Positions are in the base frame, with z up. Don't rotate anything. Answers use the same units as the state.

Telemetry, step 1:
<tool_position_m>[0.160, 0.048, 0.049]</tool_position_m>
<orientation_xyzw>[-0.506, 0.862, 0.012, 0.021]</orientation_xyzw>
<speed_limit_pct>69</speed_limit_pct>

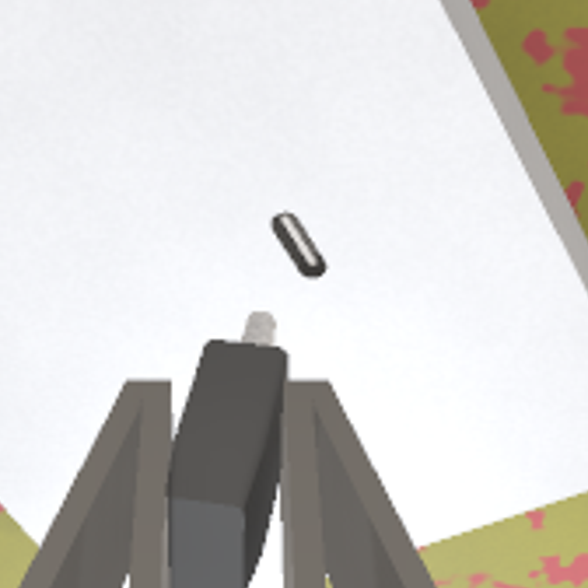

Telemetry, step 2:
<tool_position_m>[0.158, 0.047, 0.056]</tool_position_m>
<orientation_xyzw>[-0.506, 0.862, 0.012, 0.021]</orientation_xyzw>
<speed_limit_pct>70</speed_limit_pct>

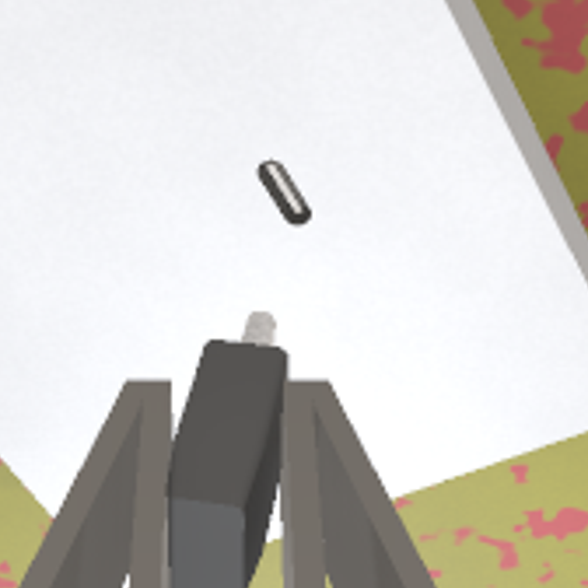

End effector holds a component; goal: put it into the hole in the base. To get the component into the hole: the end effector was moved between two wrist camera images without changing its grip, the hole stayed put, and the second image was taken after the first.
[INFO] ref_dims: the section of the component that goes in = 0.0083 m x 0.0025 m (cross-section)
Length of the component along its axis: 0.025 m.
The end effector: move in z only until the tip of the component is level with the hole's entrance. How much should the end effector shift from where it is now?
[0.000, 0.000, -0.028]
